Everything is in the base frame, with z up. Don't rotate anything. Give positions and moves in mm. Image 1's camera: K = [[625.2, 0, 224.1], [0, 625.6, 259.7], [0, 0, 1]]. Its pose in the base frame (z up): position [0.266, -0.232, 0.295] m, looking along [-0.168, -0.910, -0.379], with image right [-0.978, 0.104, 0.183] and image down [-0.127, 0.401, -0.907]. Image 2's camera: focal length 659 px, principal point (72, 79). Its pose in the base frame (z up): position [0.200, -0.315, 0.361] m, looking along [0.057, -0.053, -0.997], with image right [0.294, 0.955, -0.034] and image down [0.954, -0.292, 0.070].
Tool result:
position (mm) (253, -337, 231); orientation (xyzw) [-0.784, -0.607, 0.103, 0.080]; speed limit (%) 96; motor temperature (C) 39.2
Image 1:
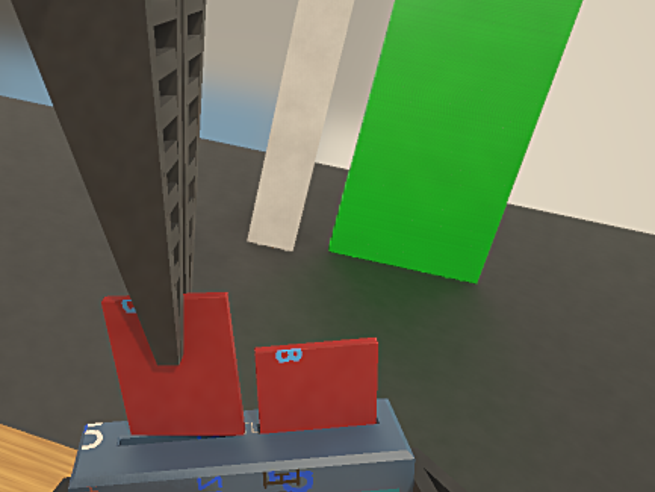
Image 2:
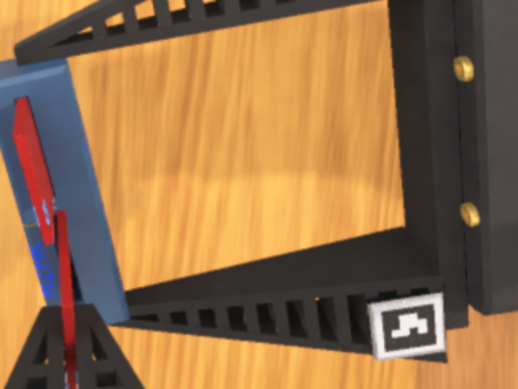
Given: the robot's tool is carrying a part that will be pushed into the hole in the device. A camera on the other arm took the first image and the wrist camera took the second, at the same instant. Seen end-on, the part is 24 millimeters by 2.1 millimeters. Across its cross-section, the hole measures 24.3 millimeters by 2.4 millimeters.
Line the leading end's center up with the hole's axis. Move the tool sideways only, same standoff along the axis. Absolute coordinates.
(255, -337, 230)
